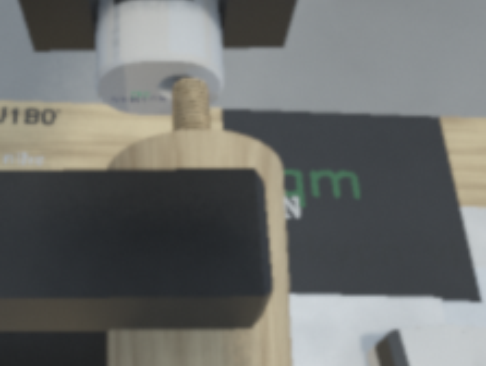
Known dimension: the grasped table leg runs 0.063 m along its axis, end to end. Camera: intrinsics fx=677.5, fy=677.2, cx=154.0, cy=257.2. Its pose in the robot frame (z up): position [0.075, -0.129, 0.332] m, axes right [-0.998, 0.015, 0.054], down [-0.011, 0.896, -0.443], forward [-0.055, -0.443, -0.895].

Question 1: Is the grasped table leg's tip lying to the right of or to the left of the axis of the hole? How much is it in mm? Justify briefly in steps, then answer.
Tip at [190, 88], hole at [179, 87]
Gap along the axis ≈ 2.6 mm
Pushed straight in, it lands at [189, 75]
Its miss has a component of 10.9 px to the right
Scale that way ≈ 6.15 px/mm
Offset = 10.9 / 6.15 = 1.8 mm
=> right, 1.8 mm
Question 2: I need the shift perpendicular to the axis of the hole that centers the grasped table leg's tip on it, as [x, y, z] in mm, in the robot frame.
[1.4, -0.4, -3.4]
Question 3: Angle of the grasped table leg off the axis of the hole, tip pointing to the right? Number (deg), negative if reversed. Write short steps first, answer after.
Tip at [190, 88]
30 mm back along its center line: [196, 261]
If it were straight, that would be at [195, 266]
The difference has a component of 0.4 px to the right
At about 7.02 px/mm, that's 0.4 / 7.02 = 0.1 mm
Its back end leans asin(0.1 / 30) = 0° that way
=> 0
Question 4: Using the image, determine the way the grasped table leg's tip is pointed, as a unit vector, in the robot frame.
[-0.01, -1.00, 0.04]
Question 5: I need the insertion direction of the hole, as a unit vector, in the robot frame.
[0.00, -0.99, 0.11]
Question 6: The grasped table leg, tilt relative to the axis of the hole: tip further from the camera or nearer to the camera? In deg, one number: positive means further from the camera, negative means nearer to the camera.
4
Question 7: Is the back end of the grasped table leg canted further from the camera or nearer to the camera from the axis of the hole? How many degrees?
nearer, 4°
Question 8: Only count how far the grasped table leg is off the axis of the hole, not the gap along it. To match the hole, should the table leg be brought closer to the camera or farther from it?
Farther
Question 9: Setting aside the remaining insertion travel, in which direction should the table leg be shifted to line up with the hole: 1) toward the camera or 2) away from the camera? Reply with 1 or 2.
2
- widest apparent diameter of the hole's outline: 43 px
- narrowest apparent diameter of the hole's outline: 25 px
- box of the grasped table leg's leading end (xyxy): [172, 77, 208, 100]
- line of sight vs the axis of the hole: 56°
